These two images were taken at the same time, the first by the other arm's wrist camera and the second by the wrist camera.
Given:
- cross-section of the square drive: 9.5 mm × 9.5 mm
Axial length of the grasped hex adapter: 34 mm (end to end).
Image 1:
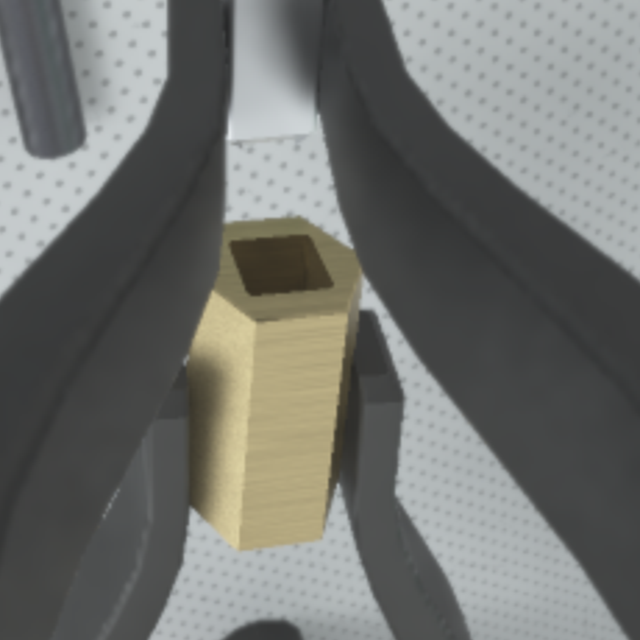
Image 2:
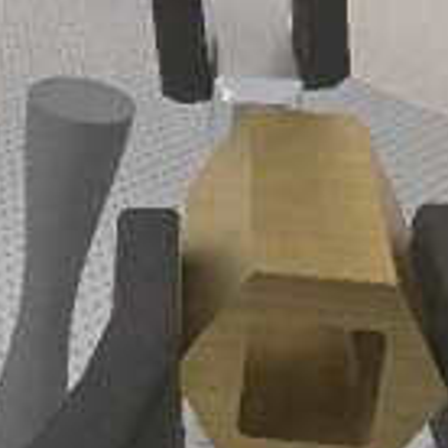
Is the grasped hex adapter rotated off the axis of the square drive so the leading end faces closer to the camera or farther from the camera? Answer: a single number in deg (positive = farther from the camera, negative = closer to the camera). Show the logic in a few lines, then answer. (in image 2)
Leading end at (294, 197)
30 mm back along its center line: (308, 358)
If it were straight, that would be at (323, 372)
The difference has a component of 16.3 px closer to the camera
At about 11.19 px/mm, that's 16.3 / 11.19 = 1.5 mm
Its back end leans asin(1.5 / 30) = 3° that way, so its leading end points farther from the camera
Answer: 3
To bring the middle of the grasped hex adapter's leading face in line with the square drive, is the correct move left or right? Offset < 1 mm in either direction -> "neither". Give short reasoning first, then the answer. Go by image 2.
Leading end at (294, 197), square drive at (257, 127)
Gap along the axis ≈ 18.1 mm
Pushed straight on, it lands at (281, 121)
Its miss has a component of 24.7 px right
Scale that way ≈ 9.48 px/mm
Offset = 24.7 / 9.48 = 2.6 mm
Answer: left
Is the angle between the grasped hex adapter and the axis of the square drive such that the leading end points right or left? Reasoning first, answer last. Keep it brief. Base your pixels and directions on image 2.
Leading end at (294, 197)
30 mm back along its center line: (308, 358)
If it were straight, that would be at (323, 372)
The difference has a component of 13.1 px left
At about 13.37 px/mm, that's 13.1 / 13.37 = 1.0 mm
Its back end leans asin(1.0 / 30) = 2° that way, so its leading end points right
Answer: right
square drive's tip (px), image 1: (261, 127)
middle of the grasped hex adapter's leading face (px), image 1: (279, 263)
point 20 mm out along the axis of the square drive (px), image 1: (256, 274)
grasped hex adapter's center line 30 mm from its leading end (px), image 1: (262, 463)
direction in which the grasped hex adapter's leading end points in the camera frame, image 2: [0.07, -0.41, 0.91]
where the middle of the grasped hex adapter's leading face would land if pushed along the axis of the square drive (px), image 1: (286, 128)
